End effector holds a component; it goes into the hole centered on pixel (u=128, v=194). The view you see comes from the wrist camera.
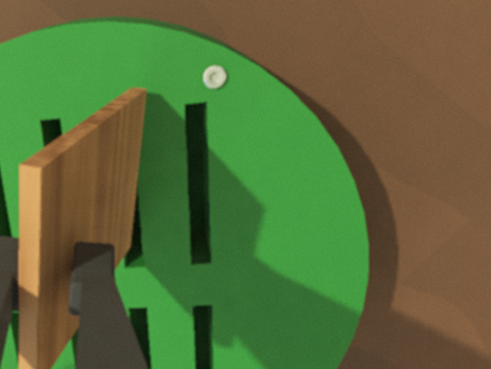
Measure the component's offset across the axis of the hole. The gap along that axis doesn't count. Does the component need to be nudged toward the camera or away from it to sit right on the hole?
Away from it

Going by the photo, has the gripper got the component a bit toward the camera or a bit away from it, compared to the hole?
A bit toward the camera, 8 mm.

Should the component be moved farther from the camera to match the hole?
Yes

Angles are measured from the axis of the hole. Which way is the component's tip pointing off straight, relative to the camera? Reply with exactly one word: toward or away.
toward

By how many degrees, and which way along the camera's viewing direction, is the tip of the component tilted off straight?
3° toward the camera

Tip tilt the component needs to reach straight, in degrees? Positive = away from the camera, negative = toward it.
+3°

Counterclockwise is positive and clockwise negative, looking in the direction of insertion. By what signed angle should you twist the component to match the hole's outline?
+10°

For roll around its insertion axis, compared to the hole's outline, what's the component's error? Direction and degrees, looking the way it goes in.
Clockwise 10°

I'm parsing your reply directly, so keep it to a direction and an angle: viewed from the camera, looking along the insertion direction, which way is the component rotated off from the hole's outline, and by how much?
clockwise 10°

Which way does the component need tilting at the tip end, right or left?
Left

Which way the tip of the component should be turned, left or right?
It should be turned to the left.

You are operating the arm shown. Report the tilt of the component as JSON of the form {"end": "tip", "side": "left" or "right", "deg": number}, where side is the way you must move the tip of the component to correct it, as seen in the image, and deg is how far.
{"end": "tip", "side": "left", "deg": 11}
